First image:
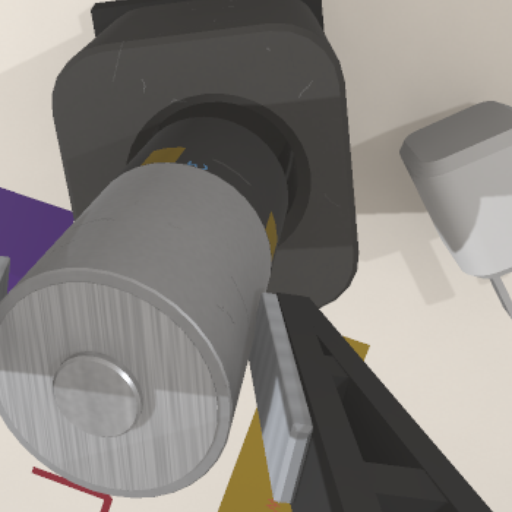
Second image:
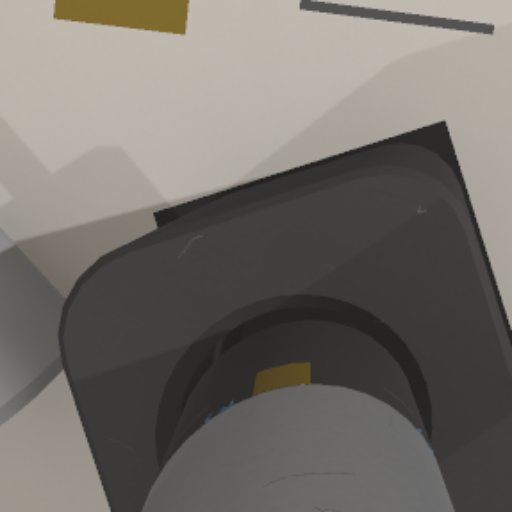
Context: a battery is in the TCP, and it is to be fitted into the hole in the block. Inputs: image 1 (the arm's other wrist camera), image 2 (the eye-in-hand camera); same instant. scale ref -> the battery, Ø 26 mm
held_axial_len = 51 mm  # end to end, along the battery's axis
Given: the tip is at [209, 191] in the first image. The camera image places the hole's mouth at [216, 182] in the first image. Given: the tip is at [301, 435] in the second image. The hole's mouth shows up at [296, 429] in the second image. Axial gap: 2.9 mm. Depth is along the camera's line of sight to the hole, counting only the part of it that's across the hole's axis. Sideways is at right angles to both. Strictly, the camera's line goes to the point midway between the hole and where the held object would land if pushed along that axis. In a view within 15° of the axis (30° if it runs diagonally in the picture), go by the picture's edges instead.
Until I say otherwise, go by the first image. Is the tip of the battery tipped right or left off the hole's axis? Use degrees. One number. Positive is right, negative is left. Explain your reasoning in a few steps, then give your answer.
Tip at [209, 191]
50 mm back along its center line: [99, 390]
If it were straight, that would be at [177, 405]
The difference has a component of 79.2 px left
At about 10.38 px/mm, that's 79.2 / 10.38 = 7.6 mm
Its rear end leans asin(7.6 / 50) = 9° that way, so its tip points right
Answer: 9

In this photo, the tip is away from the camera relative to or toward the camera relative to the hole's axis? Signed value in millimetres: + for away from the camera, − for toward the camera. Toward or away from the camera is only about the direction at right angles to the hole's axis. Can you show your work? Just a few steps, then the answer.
The first image: tip at [209, 191], hole at [216, 182]
The second image: tip at [301, 435], hole at [296, 429]
Let g be the gap along the axis, d the offset away from the first image's camera, and s the offset to the right in the first image
s ≈ -1.0 mm
In the first image it looks 1.5 mm out along the axis: 0.4 g + 0.92 d + 0.01 s = 1.5
In the second image it looks 0.4 mm out along the axis: 0.41 g - 0.83 d + 0.38 s = 0.4
Solving: g = 2.8 mm, d = 0.4 mm
Answer: 0.4
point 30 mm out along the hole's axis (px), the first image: [204, 276]
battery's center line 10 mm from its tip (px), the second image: [300, 475]
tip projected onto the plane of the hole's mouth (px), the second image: [305, 424]
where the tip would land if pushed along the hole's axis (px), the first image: [210, 184]
